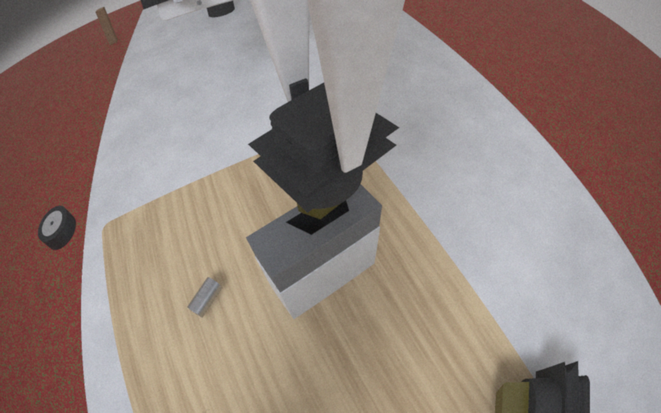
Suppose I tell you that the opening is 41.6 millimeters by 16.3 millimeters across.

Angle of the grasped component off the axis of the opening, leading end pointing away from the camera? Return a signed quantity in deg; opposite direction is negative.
0
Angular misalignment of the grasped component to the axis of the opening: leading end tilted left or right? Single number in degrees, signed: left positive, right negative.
1
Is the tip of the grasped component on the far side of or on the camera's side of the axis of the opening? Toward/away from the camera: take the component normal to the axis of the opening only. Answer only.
Far side
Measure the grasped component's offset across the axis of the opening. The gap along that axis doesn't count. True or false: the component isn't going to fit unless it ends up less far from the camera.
True
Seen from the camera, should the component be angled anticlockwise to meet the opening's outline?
No
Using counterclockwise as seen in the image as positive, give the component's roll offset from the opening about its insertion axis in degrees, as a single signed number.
7
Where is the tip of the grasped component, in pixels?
(328, 201)
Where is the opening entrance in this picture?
(322, 213)
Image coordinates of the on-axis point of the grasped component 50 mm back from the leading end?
(324, 139)
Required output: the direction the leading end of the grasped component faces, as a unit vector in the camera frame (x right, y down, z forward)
[0.03, 0.56, 0.83]
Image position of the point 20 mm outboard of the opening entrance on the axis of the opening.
(320, 192)
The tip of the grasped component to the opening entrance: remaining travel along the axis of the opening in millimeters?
4.4 mm
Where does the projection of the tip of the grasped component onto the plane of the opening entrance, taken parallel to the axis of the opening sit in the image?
(329, 205)
